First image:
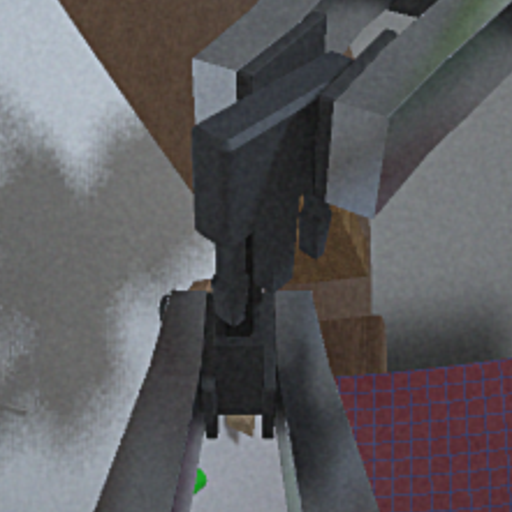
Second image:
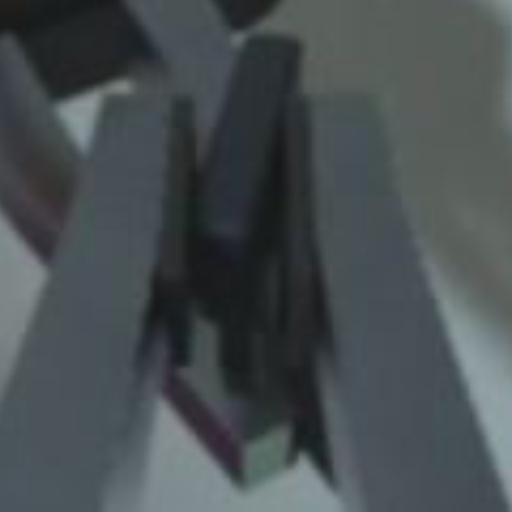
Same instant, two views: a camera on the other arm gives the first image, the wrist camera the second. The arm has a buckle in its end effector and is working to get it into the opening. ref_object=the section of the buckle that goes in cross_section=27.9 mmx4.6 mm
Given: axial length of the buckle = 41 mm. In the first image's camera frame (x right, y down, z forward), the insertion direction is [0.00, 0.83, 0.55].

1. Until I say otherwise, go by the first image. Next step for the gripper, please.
Turn the buckle 43° anticlockwise, as seen from its back end. Shift the buckle 6.2 mm to the left and 3.4 mm further from the camera. Then slide it straight in.
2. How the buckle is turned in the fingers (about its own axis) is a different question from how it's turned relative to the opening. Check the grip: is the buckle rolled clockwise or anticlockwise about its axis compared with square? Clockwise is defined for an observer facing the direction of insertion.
Clockwise
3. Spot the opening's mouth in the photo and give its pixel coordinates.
(239, 276)
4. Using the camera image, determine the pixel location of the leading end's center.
(272, 282)
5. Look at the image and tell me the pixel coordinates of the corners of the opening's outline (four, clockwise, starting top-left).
(227, 225), (253, 225), (253, 336), (223, 336)
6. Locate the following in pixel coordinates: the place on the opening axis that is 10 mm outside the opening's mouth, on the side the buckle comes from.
(238, 239)
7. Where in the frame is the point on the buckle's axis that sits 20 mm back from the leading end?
(278, 200)
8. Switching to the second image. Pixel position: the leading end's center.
(258, 320)
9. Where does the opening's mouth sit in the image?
(309, 327)
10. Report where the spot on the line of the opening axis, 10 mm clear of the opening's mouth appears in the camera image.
(311, 286)
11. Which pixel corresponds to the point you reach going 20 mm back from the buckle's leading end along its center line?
(253, 233)
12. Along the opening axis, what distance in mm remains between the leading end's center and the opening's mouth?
2.3 mm
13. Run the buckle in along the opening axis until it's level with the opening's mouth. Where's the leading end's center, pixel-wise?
(258, 329)
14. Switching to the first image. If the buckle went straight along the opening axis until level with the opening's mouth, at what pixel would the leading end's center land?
(272, 290)
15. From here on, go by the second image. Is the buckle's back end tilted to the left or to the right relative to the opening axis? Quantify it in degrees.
1° left
